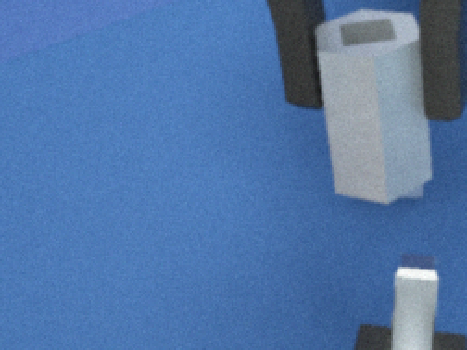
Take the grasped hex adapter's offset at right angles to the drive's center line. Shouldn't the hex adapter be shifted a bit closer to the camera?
No

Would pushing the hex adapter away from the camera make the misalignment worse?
No

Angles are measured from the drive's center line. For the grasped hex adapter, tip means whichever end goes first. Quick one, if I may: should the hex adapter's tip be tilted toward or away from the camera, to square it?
Toward

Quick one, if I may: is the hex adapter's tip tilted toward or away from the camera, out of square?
Away

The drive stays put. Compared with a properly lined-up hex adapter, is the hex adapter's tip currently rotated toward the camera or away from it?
The tip is rotated 18° away from the camera.

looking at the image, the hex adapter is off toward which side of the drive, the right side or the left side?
the left side

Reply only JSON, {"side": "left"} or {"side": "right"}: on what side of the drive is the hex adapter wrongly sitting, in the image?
{"side": "left"}

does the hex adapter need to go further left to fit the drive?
no

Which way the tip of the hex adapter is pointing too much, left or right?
It points too much to the right.

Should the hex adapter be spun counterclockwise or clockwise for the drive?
Clockwise

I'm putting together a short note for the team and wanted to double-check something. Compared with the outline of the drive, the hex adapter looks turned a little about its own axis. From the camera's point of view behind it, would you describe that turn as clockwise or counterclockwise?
Counterclockwise

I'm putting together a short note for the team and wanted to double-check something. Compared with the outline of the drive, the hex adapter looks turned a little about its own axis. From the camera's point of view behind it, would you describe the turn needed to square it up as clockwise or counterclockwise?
Clockwise
